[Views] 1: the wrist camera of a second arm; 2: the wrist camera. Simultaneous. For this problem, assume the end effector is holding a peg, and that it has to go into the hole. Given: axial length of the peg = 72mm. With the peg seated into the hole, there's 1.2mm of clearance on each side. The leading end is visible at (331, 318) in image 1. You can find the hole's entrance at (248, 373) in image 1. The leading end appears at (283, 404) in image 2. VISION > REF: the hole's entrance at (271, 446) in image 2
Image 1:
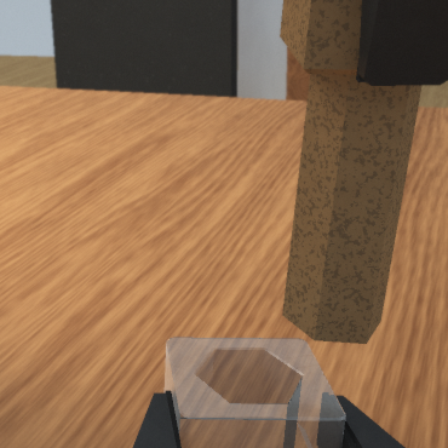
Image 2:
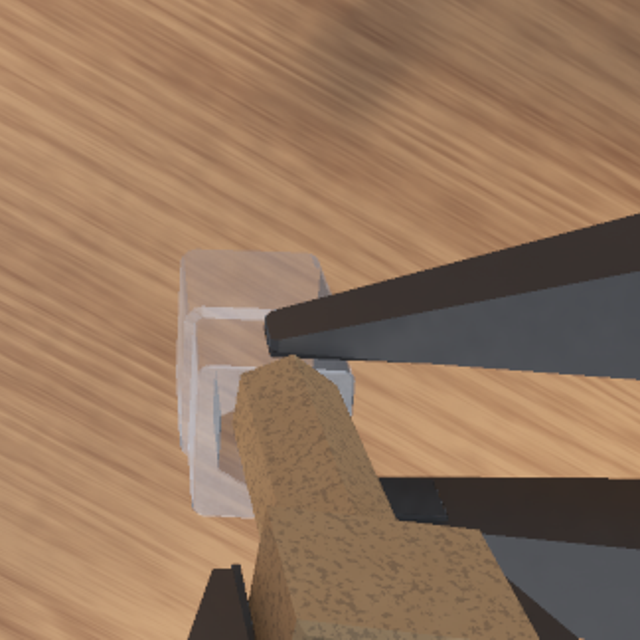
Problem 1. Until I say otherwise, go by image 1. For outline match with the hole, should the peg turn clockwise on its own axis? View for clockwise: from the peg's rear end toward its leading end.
no
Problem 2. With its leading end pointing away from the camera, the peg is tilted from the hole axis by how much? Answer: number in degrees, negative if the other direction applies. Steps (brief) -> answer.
If it were straight, the peg would be seen about 62° from end-on
It's seen about 59° from end-on
Its rear end leans 62 - 59 = 3° toward the camera, so its leading end points away from the camera
Final answer: +3
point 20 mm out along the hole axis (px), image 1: (256, 281)
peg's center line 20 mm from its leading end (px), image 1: (345, 222)
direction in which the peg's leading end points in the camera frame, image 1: [0.01, 0.93, 0.36]
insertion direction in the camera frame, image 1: [0.01, 0.95, 0.32]
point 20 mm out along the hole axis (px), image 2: (284, 511)
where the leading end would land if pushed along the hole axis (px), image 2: (275, 370)
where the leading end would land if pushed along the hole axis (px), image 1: (324, 374)
